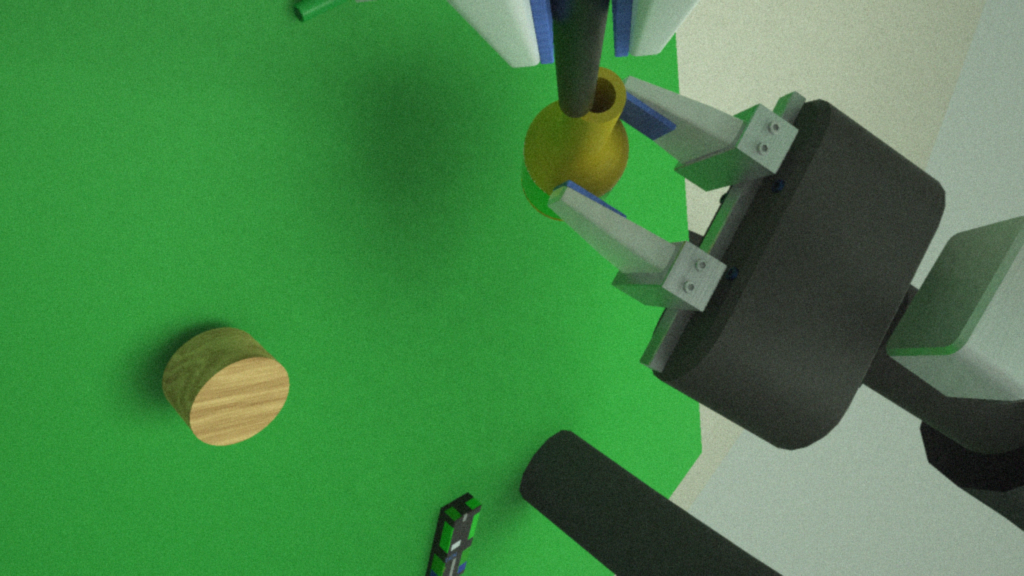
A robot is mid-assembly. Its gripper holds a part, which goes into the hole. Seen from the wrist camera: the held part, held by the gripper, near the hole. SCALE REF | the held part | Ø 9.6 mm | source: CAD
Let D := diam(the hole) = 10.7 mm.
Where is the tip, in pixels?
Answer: (576, 100)

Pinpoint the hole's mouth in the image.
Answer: (597, 94)

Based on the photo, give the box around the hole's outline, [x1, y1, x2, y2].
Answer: [578, 76, 615, 113]

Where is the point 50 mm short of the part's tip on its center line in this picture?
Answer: (578, 44)

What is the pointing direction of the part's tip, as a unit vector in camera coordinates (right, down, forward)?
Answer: [0.09, -0.08, 0.99]

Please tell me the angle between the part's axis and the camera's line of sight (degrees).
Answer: 12 degrees

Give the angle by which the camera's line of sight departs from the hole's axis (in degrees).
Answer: 24 degrees

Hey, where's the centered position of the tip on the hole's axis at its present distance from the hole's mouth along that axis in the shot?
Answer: (600, 87)

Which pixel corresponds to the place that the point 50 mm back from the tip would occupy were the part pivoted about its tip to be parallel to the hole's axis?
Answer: (606, 1)

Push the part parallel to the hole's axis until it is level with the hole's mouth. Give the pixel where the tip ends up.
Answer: (573, 107)

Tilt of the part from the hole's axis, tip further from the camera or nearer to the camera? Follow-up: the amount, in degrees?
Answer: further, 11 degrees

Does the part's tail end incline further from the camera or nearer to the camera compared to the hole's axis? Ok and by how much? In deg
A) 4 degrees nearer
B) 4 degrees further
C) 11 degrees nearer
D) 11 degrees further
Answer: C

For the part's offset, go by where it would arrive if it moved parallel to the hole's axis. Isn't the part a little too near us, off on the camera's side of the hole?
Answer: Yes

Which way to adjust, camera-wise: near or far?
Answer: Far.

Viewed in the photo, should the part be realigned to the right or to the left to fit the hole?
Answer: Right

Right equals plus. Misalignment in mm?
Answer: -5.1 mm

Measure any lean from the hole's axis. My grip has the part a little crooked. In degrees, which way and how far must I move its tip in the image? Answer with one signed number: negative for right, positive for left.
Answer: 3°

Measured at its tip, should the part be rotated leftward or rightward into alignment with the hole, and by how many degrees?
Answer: Leftward, 3°
